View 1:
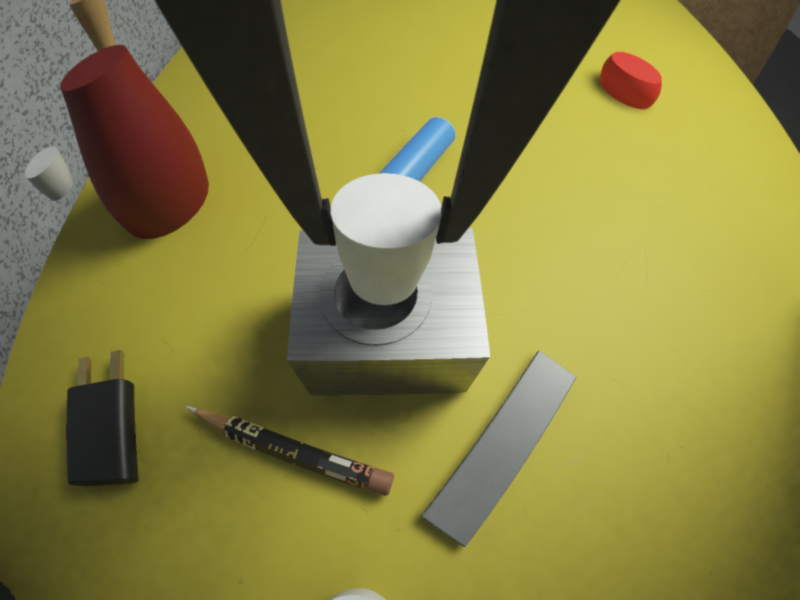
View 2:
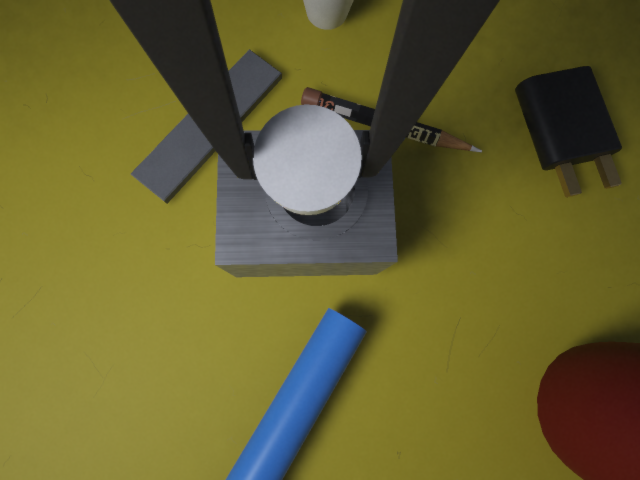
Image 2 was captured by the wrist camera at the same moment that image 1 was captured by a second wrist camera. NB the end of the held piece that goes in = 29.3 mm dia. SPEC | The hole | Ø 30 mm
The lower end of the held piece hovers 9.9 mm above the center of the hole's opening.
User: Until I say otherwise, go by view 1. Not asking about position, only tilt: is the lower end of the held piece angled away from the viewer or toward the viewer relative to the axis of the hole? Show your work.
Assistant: If it were straight, the held piece would be seen about 31° from end-on
It's seen about 38° from end-on
Its top leans 38 - 31 = 7° away from the viewer, so its lower end points toward the viewer
So: Toward

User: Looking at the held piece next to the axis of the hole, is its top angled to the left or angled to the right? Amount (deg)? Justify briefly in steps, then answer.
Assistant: Lower end at [383, 276]
30 mm back along its center line: [386, 210]
If it were straight, that would be at [383, 221]
The difference has a component of 3.6 px to the right
At about 3.59 px/mm, that's 3.6 / 3.59 = 1.0 mm
Its top leans asin(1.0 / 30) = 2° that way, so its lower end points to the left
So: Right, 2°
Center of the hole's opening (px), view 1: [375, 291]
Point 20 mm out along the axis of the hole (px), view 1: [374, 260]
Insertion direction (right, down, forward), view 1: [-0.03, 0.44, 0.90]
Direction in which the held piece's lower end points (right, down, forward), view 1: [-0.05, 0.56, 0.83]
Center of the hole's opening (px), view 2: [316, 188]
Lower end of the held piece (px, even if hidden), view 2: [309, 180]
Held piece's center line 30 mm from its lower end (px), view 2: [307, 158]
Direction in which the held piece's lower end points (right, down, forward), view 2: [-0.01, 0.06, 1.00]
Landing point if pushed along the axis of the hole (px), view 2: [309, 189]
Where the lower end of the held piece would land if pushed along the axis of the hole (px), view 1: [383, 290]

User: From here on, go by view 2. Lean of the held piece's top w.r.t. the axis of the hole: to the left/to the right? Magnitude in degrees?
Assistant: Left, 1°

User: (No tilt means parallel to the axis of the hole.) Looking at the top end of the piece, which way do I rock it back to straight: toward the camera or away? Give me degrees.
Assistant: Away from the camera, 8°
